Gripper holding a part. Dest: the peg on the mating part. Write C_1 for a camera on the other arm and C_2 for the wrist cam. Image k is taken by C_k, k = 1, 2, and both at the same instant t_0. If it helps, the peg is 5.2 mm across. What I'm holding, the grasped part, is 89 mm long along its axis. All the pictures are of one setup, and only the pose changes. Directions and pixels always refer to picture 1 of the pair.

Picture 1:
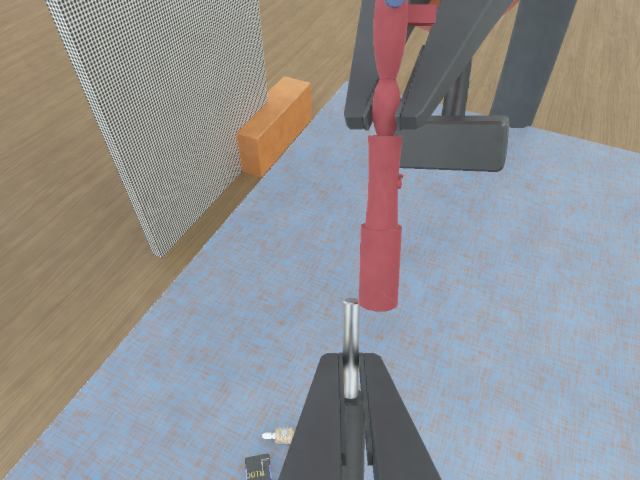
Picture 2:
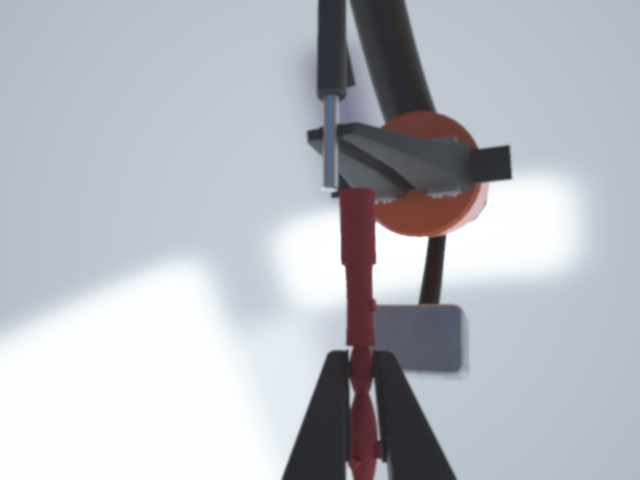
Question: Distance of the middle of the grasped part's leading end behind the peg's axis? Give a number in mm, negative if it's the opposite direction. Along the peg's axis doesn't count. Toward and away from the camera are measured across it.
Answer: -3.3

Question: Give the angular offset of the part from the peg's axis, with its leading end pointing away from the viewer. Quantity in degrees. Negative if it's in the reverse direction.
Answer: 2

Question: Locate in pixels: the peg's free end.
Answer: [351, 300]

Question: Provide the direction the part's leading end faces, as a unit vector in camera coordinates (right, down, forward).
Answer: [-0.01, 0.97, 0.26]

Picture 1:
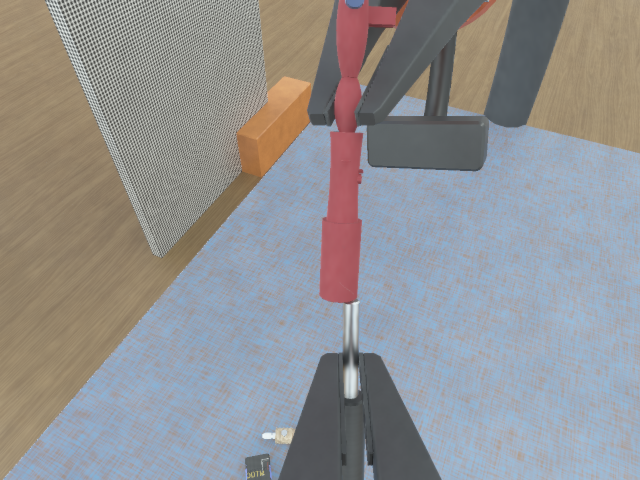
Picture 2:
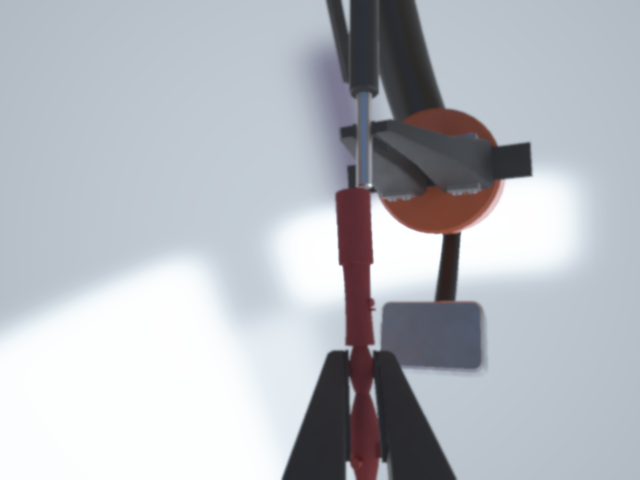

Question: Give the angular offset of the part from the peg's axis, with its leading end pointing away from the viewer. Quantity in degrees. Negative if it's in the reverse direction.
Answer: 1

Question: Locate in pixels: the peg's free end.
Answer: [351, 300]

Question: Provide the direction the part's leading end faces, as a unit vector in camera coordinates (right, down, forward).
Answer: [-0.04, 0.97, 0.25]

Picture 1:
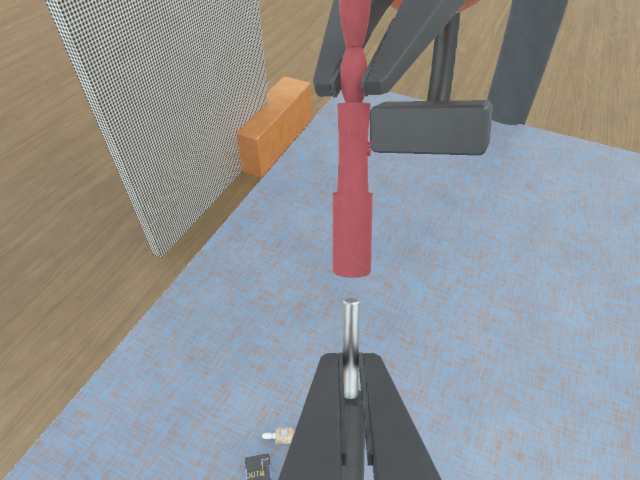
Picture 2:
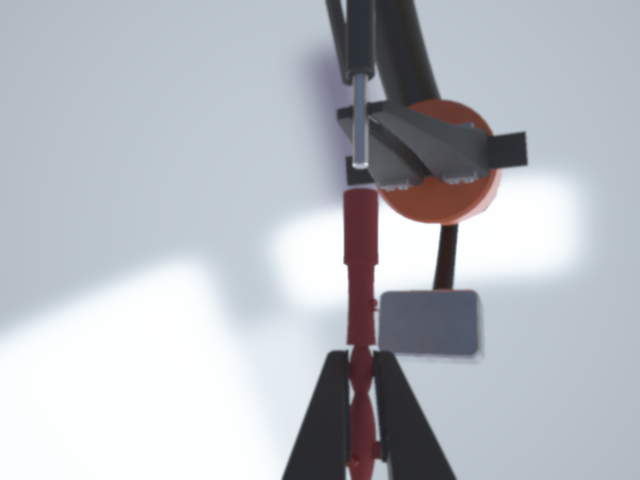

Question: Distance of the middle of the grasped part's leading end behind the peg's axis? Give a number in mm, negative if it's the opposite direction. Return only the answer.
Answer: 0.0

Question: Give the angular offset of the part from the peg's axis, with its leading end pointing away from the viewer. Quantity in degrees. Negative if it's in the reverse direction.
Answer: 0

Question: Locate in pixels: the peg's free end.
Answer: [351, 300]

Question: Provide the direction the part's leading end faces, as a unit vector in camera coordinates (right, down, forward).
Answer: [0.00, 0.97, 0.23]

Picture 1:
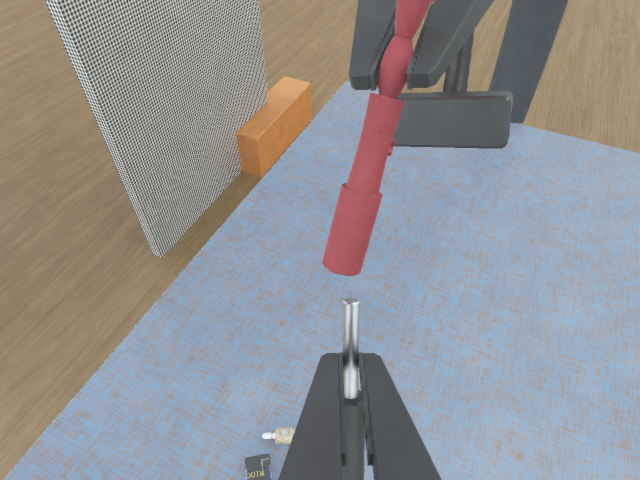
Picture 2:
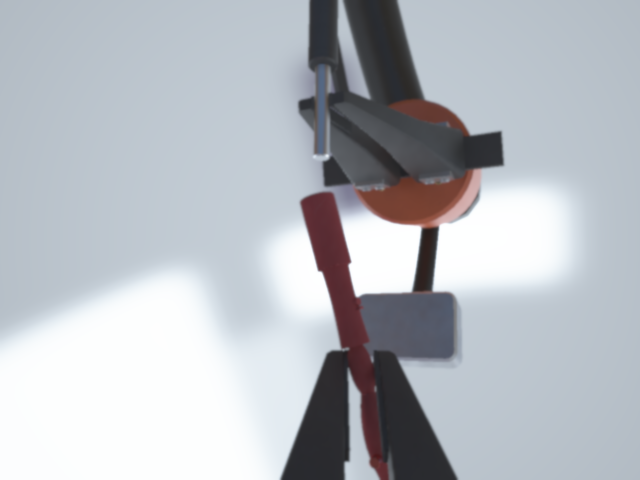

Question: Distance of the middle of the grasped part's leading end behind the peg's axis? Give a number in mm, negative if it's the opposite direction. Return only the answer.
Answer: -4.0

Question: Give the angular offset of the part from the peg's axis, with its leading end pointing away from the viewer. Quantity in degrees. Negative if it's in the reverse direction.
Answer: 6

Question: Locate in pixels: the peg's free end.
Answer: [351, 300]

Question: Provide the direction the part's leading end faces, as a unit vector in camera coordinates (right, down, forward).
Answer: [-0.23, 0.91, 0.33]

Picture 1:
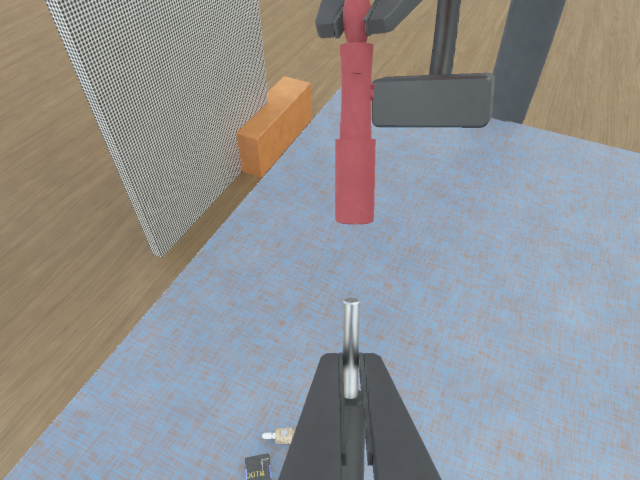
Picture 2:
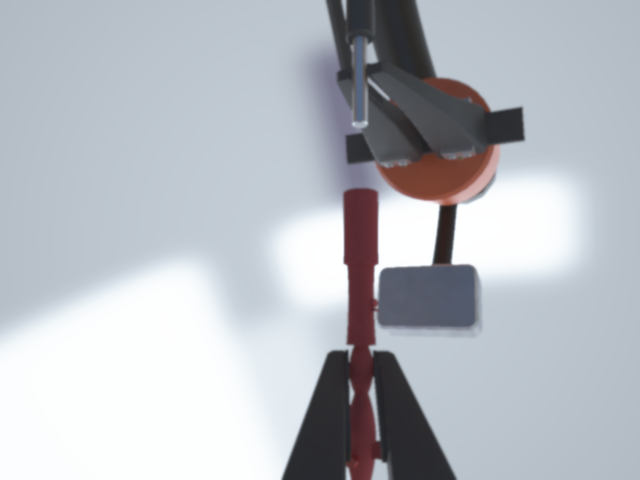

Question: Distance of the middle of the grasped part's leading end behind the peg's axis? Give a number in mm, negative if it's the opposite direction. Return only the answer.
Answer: 1.7

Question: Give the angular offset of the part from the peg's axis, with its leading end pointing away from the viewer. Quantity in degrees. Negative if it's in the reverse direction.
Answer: 0

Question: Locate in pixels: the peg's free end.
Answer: [351, 300]

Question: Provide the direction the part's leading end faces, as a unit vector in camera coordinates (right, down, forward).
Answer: [0.00, 0.97, 0.23]
